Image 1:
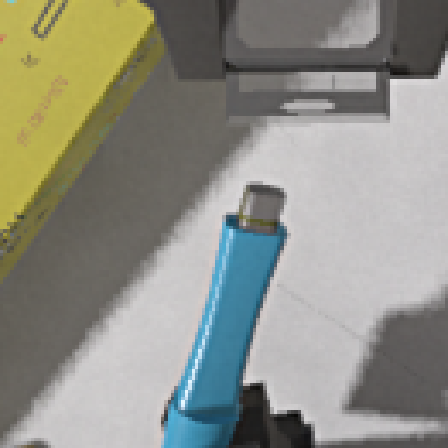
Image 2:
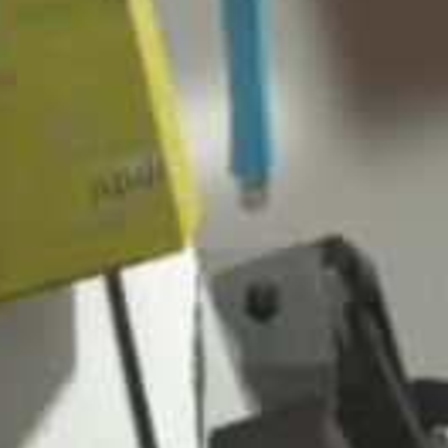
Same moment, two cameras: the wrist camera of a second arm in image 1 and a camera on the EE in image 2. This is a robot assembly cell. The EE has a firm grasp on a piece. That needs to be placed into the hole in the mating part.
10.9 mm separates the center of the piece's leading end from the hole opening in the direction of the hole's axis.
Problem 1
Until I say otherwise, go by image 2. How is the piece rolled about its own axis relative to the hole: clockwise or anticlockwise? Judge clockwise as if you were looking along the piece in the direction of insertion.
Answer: Clockwise

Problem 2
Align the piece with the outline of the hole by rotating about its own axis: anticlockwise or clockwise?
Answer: Anticlockwise

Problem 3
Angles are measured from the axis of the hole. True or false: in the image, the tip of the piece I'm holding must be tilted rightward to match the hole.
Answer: False

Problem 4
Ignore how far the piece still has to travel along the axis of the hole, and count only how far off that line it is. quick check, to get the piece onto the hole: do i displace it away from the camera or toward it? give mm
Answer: toward the camera, 5.4 mm

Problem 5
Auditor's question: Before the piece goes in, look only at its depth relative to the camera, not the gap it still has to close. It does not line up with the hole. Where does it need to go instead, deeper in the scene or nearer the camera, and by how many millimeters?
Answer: Nearer the camera, 5.4 mm

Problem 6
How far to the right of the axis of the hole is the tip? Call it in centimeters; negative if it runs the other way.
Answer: -0.03

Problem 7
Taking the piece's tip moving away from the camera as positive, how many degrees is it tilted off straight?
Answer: -16°

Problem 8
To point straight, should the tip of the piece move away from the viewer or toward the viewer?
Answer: away
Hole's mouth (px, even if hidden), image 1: [308, 105]
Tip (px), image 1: [266, 189]
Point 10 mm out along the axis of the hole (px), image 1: [309, 183]
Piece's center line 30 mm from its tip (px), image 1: [208, 395]
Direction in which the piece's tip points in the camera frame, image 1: [0.27, -0.95, -0.18]
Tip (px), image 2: [255, 202]
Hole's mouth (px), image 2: [261, 300]
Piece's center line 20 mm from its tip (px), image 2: [246, 49]
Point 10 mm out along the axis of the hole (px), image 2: [259, 238]
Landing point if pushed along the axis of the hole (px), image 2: [257, 268]
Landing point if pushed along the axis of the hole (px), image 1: [264, 105]
